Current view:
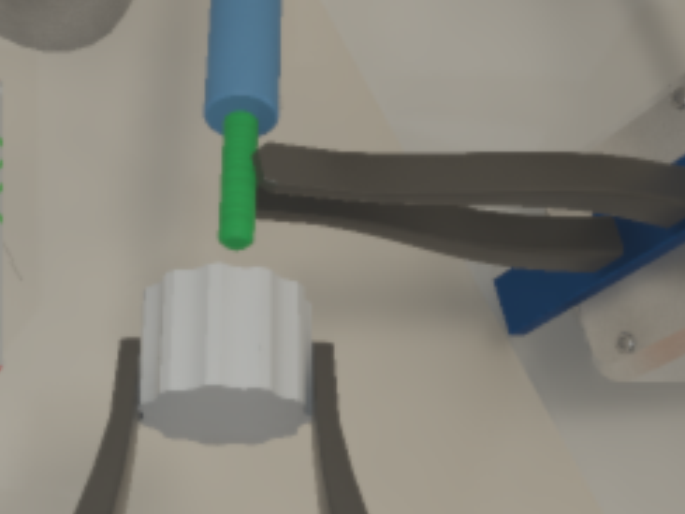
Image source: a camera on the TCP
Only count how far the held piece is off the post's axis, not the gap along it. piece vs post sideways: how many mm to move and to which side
1.1 mm, right
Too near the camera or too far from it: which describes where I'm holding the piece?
Too near the camera.
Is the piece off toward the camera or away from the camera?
toward the camera
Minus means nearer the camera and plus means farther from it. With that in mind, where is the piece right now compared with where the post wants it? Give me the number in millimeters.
-14.5 mm
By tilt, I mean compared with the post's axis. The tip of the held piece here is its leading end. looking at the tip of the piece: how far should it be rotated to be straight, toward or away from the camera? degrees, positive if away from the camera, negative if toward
+4°
